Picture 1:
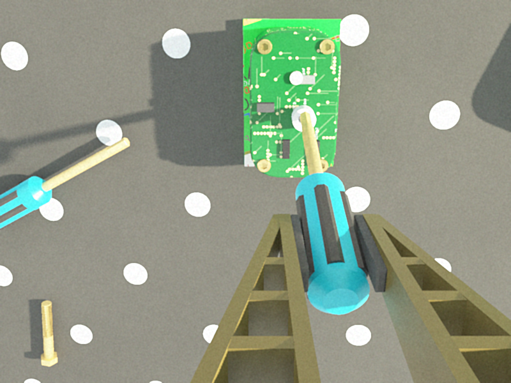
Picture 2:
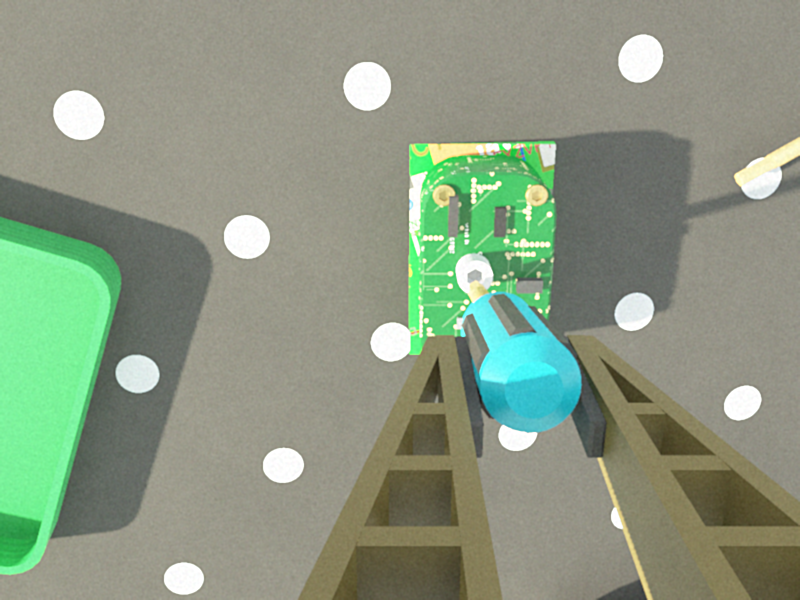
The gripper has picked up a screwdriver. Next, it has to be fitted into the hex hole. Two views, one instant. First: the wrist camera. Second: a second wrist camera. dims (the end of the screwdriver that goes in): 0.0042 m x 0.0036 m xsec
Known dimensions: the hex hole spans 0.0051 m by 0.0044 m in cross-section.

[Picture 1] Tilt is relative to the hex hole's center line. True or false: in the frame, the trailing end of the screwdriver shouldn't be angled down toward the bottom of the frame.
True

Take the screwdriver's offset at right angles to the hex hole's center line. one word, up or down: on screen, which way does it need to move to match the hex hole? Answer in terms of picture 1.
down
